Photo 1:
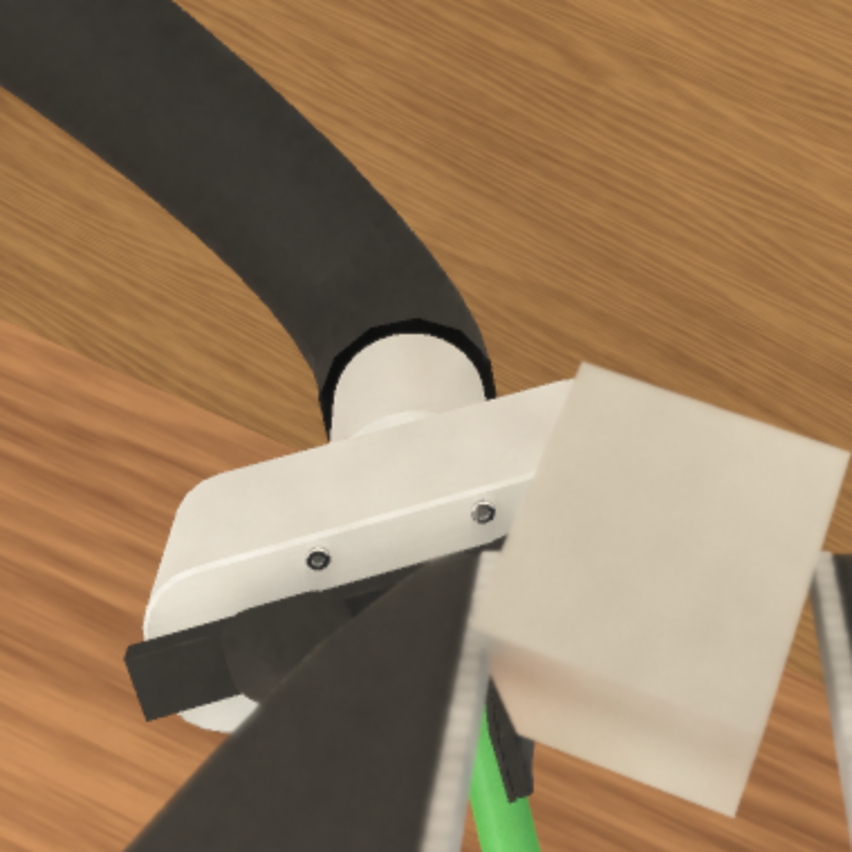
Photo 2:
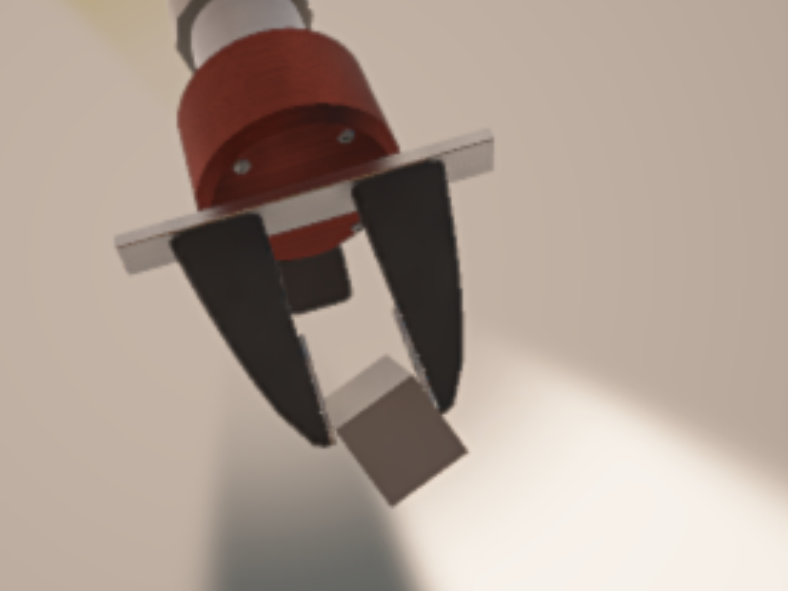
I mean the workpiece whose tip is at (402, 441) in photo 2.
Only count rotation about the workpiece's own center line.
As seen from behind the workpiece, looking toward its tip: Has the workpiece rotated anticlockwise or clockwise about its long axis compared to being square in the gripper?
clockwise
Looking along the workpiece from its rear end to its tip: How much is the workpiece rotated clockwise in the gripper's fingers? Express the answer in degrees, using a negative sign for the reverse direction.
20
